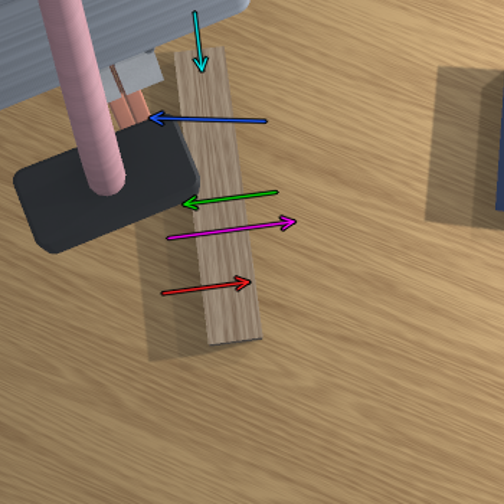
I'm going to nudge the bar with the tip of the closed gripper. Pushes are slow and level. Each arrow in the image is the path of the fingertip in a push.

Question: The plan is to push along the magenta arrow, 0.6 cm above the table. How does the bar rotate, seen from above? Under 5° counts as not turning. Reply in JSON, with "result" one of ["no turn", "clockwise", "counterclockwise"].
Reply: {"result": "counterclockwise"}
